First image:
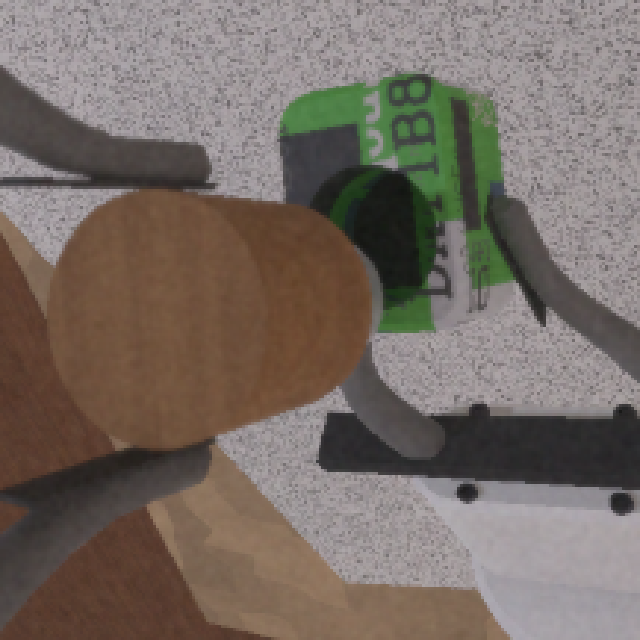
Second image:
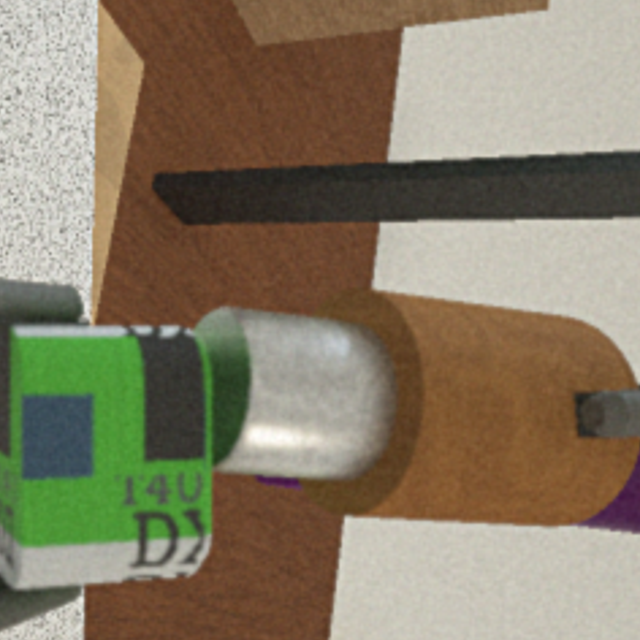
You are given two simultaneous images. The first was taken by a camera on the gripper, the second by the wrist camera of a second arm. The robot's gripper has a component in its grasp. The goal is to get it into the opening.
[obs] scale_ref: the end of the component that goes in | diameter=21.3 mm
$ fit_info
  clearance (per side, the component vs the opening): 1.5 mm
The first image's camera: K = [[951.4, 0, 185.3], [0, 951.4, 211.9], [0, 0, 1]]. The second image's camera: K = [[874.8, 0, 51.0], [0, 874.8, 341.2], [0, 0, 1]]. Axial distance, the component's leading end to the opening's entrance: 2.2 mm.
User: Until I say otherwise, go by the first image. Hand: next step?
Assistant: Tilt the component's rear end 6° farther from the camera, pivoting on its tip. Shift the component 9.2 mm up in the image and 8.2 mm closer to the camera. Then slide it straight in.
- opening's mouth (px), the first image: (366, 237)
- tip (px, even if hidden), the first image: (324, 299)
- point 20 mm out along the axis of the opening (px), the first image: (308, 241)
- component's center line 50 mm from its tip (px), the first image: (168, 316)
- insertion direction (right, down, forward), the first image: [0.59, -0.01, 0.81]
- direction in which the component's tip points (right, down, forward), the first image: [0.51, 0.04, 0.86]
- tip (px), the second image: (211, 388)
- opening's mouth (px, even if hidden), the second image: (166, 441)
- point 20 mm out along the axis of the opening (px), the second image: (296, 437)
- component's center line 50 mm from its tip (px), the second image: (522, 417)
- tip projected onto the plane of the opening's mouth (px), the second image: (195, 388)
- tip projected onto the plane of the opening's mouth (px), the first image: (330, 298)
